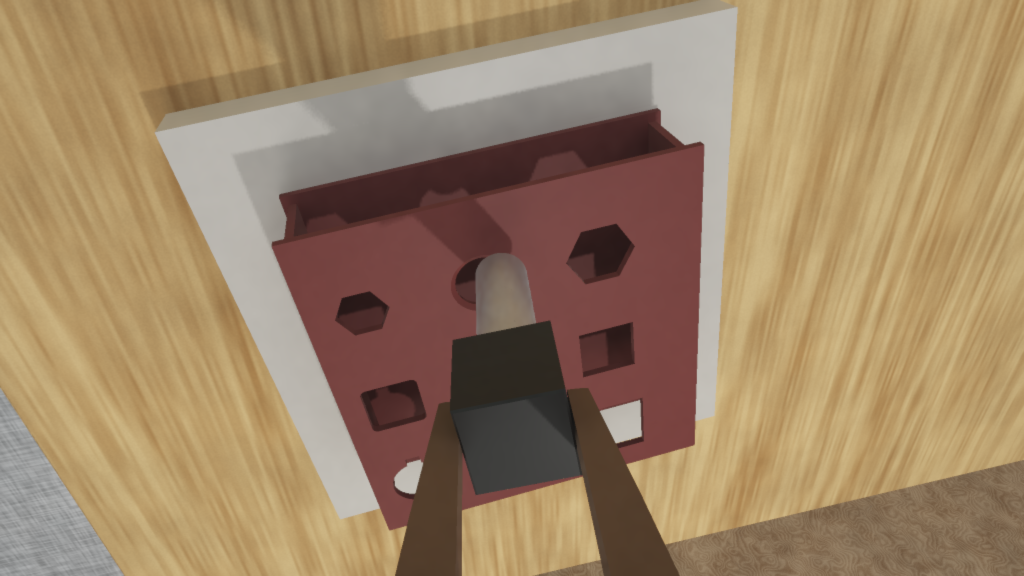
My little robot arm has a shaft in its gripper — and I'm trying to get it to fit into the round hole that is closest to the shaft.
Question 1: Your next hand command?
Swing the shaft's tail end 7 degrees right and 9 degrees away from the camera, pivoting on its leading end. Shift the shaft 6 mm left and 7 mm away from the camera. Then push it straight in.
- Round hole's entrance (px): (483, 283)
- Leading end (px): (501, 276)
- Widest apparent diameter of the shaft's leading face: 52 px
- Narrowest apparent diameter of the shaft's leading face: 46 px
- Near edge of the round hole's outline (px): (475, 261)
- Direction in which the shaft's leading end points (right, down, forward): [-0.05, -0.46, 0.88]
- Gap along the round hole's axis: 10 mm
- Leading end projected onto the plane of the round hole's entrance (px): (495, 260)
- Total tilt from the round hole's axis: 11 degrees
